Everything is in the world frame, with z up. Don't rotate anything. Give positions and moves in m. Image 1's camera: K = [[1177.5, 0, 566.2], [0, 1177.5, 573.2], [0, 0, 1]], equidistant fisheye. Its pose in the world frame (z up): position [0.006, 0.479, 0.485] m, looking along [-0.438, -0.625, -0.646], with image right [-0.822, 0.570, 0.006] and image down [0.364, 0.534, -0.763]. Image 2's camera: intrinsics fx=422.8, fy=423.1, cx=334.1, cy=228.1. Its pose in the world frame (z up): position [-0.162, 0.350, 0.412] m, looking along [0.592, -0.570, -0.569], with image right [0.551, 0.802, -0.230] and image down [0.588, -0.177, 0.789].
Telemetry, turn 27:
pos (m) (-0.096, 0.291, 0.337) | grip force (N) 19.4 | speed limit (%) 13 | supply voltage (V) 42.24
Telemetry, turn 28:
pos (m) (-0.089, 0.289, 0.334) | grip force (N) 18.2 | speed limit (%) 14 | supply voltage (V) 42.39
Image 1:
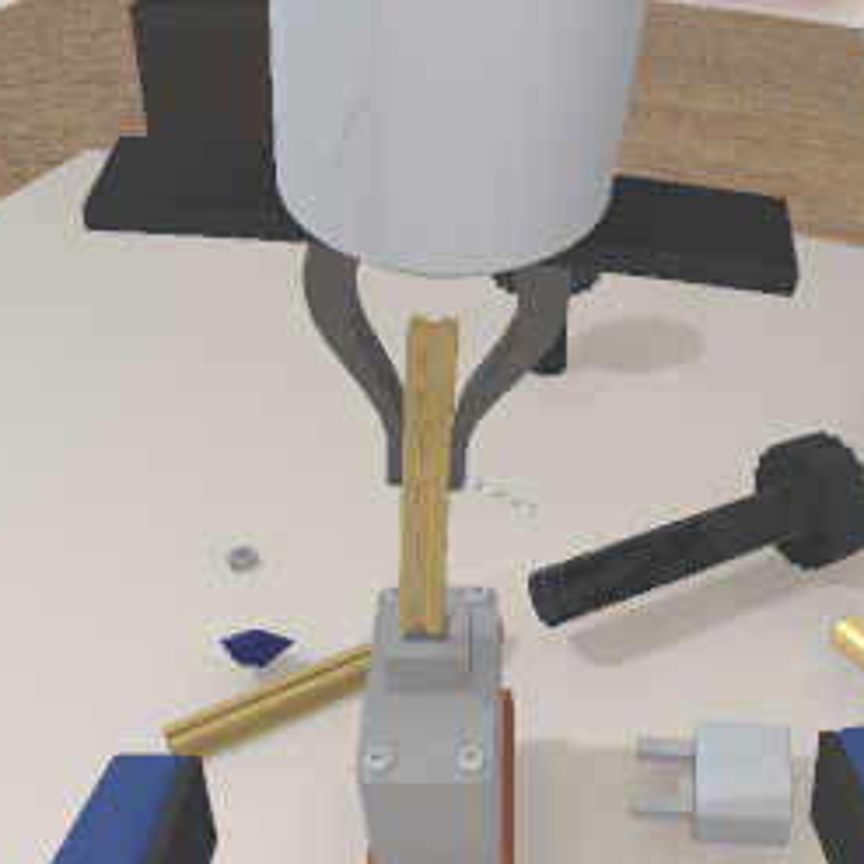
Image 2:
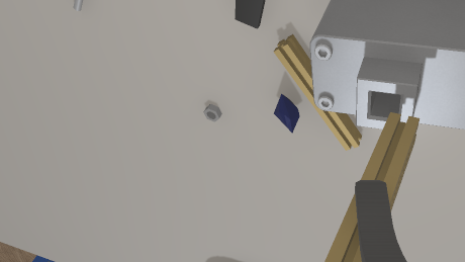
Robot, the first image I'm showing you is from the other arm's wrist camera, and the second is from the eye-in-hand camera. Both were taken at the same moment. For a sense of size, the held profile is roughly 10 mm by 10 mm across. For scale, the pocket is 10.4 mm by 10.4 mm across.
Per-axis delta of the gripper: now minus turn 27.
(0.007, -0.002, -0.003)

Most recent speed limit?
14%

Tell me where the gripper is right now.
(-0.089, 0.289, 0.334)
